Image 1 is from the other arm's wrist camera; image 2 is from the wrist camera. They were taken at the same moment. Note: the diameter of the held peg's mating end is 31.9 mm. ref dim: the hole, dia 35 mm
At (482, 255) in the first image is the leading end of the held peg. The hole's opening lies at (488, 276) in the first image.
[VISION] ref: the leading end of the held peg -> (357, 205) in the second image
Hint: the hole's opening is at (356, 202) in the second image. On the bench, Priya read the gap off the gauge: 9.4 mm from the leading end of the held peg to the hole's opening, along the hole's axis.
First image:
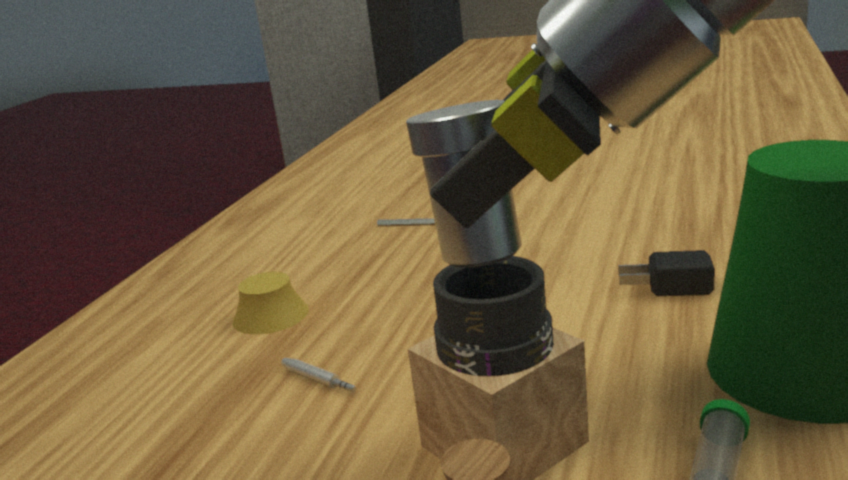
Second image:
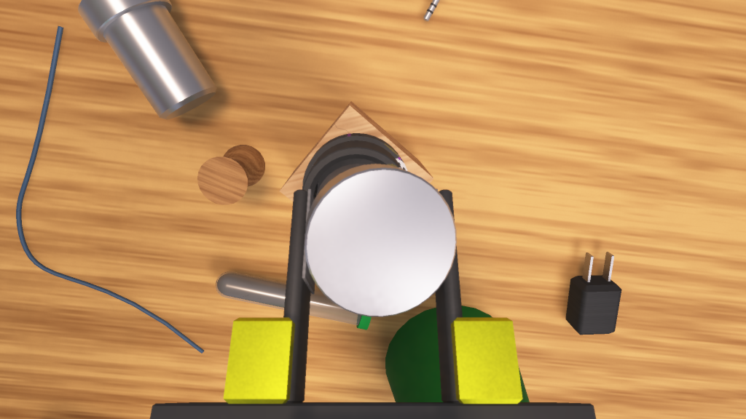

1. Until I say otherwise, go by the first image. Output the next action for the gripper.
Swing the held peg's tail end 5 degrees right and 7 degrees towards the camera, pivoting on its tip. Move the held peg 1 mm right. Then push it straight in.
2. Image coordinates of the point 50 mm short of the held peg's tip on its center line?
(459, 130)
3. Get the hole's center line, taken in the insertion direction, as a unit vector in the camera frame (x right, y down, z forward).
[0.12, 0.92, 0.38]
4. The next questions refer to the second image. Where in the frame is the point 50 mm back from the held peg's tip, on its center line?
(378, 237)
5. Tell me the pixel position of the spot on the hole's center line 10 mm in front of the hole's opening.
(356, 209)
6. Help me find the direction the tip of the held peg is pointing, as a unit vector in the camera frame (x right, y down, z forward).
[-0.15, -0.18, 0.97]
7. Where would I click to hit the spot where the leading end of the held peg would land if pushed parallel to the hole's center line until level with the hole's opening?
(357, 199)
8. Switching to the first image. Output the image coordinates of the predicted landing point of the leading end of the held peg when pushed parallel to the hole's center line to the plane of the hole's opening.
(484, 276)
